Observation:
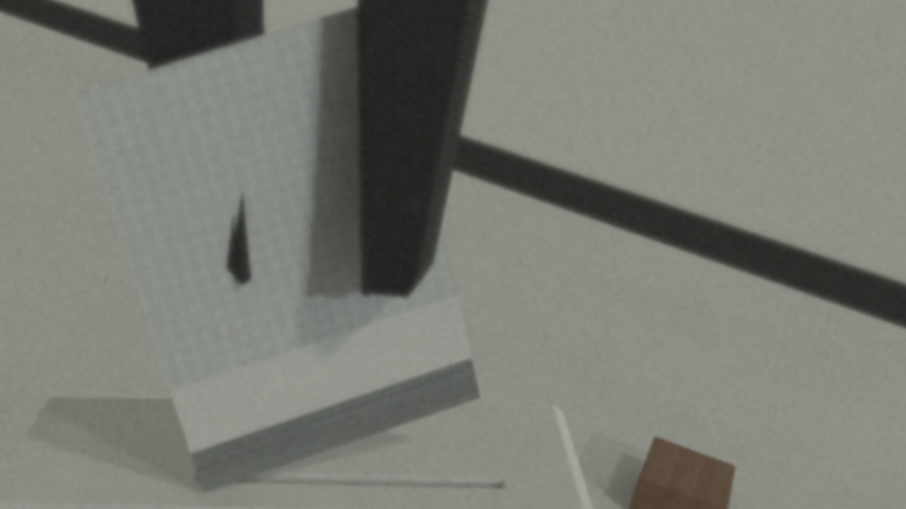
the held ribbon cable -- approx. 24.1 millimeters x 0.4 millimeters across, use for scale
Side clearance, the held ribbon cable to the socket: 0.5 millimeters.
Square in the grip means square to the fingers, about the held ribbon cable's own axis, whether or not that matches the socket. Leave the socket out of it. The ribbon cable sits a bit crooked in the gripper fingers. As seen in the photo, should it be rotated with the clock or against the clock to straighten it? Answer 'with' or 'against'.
with
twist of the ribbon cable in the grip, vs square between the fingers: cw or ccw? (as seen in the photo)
ccw
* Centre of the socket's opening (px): (347, 479)
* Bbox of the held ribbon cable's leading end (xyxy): [209, 397, 473, 490]
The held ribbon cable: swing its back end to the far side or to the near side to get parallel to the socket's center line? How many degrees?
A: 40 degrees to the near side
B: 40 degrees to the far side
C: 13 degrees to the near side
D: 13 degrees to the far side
D
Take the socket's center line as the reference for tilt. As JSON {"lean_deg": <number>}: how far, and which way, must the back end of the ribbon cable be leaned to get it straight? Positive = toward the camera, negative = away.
{"lean_deg": -13}
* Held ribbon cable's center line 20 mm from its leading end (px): (285, 231)
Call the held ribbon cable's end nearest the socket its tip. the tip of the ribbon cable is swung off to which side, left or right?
right
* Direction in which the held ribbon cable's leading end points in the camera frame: [0.24, 0.89, 0.38]
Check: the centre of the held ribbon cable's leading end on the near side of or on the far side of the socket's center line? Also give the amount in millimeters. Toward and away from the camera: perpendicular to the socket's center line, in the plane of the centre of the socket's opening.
0.1 mm to the near side
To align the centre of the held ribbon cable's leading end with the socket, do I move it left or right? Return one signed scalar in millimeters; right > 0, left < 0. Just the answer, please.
0.3
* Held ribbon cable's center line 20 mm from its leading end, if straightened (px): (339, 206)
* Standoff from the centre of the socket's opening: 3.2 mm
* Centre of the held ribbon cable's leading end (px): (342, 443)
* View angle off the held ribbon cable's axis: 55 degrees
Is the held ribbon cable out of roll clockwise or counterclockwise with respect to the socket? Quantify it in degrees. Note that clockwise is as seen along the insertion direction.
17 degrees counterclockwise
